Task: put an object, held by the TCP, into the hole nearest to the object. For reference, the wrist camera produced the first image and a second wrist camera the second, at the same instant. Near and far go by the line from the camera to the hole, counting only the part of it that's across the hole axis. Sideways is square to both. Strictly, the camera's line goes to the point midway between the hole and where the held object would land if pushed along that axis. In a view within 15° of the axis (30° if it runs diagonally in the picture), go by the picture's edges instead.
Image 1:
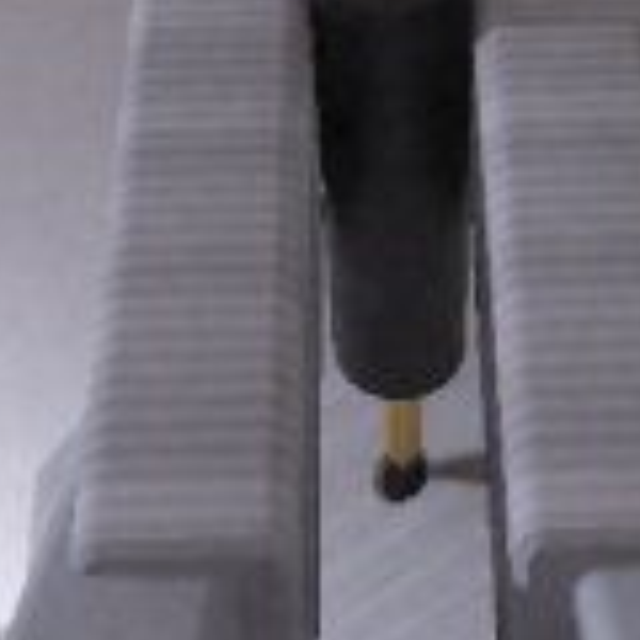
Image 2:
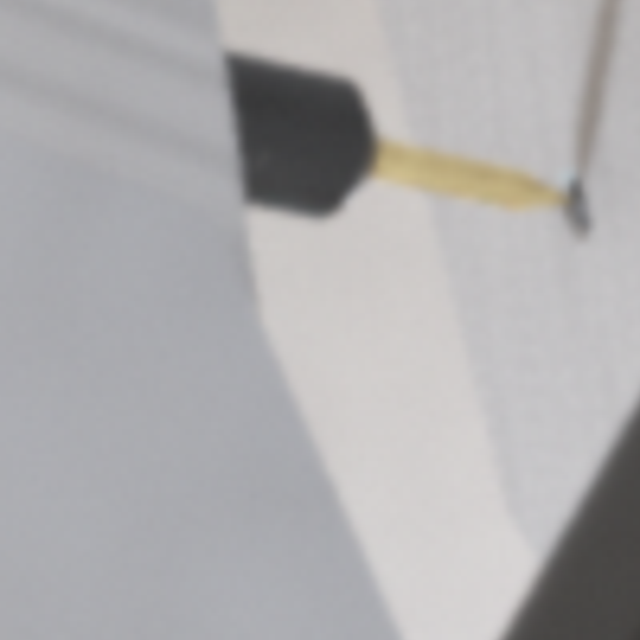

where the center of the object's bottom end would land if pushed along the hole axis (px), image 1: (404, 471)
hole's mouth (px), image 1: (401, 474)
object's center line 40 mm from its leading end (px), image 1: (392, 73)
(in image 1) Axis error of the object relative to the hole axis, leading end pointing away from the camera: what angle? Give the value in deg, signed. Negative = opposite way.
19
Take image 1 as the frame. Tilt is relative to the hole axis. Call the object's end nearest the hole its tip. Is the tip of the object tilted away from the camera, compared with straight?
Yes
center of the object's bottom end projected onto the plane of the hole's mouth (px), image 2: (573, 200)
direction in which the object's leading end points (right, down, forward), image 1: [0.01, 0.56, 0.83]
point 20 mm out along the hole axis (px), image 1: (227, 327)
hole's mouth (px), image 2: (574, 205)
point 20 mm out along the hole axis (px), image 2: (212, 289)
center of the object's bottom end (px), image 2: (569, 201)
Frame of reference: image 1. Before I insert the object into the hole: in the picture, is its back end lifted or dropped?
Lifted
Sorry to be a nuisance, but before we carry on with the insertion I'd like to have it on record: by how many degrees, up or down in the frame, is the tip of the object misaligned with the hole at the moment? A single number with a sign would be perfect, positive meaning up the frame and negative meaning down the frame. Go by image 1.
-20°
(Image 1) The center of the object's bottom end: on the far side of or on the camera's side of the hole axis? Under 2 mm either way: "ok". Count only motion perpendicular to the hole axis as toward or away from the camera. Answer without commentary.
ok
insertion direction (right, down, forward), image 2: [0.96, -0.19, 0.22]
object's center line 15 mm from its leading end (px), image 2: (329, 148)
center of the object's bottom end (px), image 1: (403, 469)
